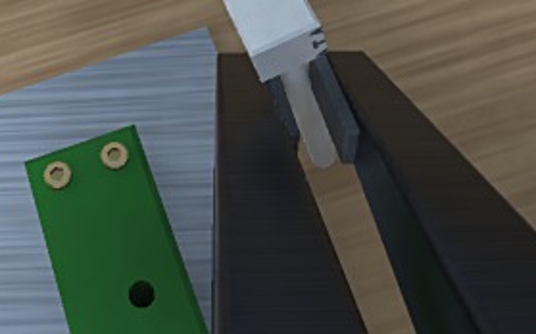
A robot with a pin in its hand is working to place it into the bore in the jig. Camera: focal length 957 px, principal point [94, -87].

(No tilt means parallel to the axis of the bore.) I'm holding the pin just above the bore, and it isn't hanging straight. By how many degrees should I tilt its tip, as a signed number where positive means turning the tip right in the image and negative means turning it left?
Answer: -11°
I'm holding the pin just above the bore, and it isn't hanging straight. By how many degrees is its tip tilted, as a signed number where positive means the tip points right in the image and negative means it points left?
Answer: 11°
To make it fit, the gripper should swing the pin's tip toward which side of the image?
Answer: Left
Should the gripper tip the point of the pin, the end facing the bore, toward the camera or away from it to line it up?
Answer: Toward the camera
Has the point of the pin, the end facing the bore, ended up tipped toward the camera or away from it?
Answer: Away from it
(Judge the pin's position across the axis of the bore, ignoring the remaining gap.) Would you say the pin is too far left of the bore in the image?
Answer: No
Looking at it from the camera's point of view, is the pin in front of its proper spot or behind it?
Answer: behind
